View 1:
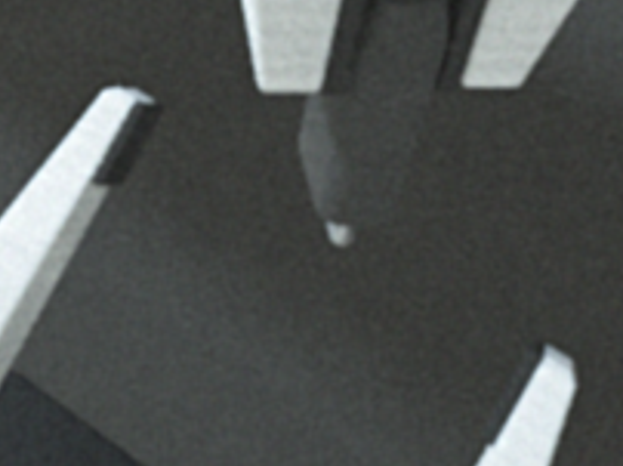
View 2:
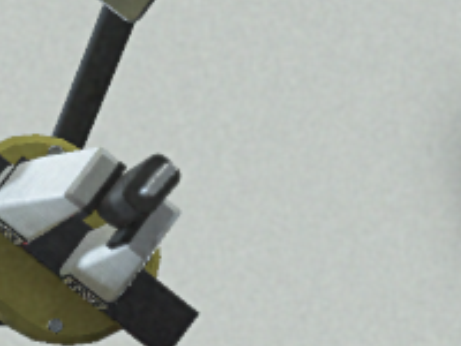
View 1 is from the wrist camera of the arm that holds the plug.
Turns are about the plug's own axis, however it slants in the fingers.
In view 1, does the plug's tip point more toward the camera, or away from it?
away
